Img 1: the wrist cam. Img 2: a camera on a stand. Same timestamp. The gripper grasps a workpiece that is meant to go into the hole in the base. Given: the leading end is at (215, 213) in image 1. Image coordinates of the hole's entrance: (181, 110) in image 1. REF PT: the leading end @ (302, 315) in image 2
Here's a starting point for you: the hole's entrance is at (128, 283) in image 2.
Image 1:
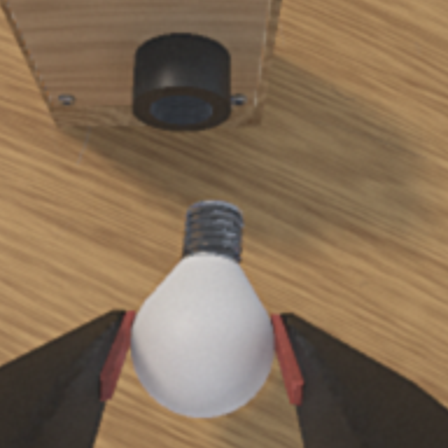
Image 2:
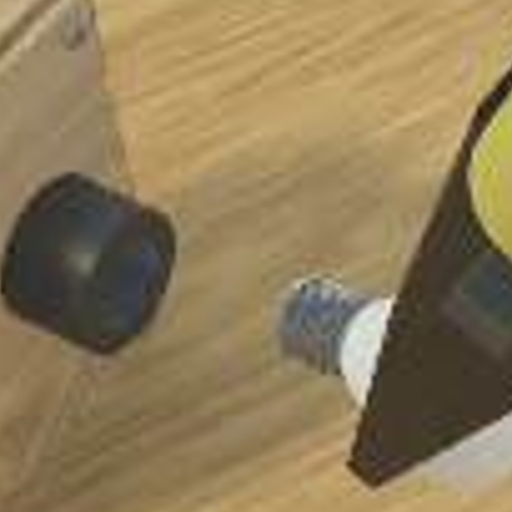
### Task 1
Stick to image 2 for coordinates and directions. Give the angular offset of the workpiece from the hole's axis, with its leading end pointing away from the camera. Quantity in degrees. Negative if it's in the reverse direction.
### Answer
10
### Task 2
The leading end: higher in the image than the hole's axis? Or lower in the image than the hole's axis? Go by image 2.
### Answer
higher
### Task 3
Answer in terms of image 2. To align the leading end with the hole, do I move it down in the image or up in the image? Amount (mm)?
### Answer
down, 7 mm
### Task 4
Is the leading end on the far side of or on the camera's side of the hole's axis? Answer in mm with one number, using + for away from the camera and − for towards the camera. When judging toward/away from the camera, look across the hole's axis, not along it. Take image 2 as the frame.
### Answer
5
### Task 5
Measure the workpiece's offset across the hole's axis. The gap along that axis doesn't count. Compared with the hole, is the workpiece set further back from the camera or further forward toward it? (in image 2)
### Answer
Further back
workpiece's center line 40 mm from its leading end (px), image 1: (198, 381)
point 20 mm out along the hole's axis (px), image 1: (179, 185)
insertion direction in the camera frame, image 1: [0.04, -0.98, 0.18]
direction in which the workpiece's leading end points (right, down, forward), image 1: [0.12, -0.93, 0.33]
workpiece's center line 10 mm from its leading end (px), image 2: (351, 336)
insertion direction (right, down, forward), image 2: [-0.89, -0.41, 0.20]
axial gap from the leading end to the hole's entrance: 27 mm
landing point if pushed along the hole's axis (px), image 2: (160, 248)
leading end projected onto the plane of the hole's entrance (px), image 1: (216, 111)
